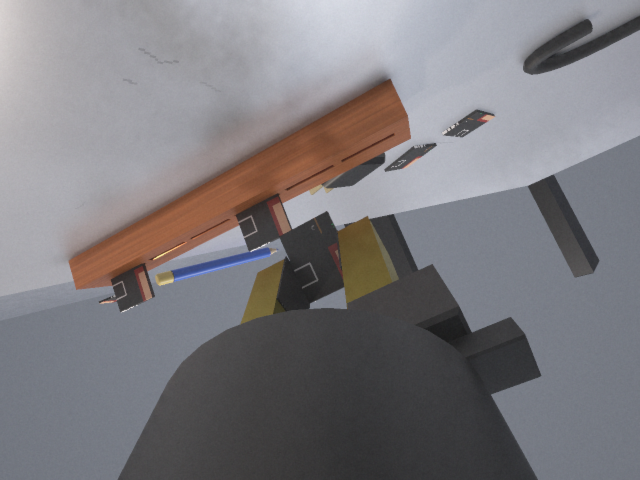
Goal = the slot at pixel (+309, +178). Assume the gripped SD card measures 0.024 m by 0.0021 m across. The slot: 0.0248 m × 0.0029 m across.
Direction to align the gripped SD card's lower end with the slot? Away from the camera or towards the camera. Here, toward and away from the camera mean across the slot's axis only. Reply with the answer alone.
away
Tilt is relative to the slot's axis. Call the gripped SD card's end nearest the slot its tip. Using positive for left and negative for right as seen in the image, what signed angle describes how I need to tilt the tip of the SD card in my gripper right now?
-3°
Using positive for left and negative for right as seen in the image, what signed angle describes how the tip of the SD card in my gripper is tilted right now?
3°
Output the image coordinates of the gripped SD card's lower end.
x=303, y=224
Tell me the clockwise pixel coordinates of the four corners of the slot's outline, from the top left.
x=284, y=189, x=332, y=165, x=334, y=166, x=287, y=190
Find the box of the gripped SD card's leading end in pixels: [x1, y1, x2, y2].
[278, 210, 327, 236]
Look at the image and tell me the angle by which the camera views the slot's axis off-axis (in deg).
71°
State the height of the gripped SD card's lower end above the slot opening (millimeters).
19.8 mm
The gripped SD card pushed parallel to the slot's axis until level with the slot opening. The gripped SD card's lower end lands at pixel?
x=286, y=183
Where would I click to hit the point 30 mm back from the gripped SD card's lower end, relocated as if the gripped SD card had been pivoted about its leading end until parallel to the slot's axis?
x=328, y=289
